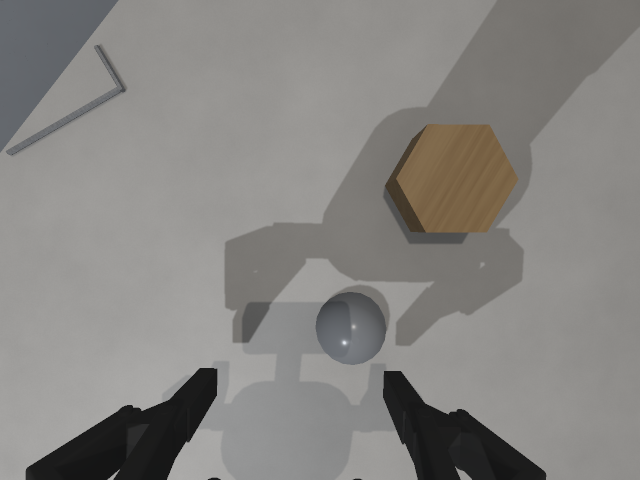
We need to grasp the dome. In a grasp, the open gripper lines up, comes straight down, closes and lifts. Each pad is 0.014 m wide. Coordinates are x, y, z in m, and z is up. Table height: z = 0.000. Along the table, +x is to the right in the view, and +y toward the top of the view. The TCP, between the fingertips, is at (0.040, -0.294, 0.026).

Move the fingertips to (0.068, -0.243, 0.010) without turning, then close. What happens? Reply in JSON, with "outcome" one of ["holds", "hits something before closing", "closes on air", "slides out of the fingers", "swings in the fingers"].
{"outcome": "closes on air"}

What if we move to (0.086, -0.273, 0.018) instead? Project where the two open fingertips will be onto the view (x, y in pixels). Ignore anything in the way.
(307, 334) and (463, 337)
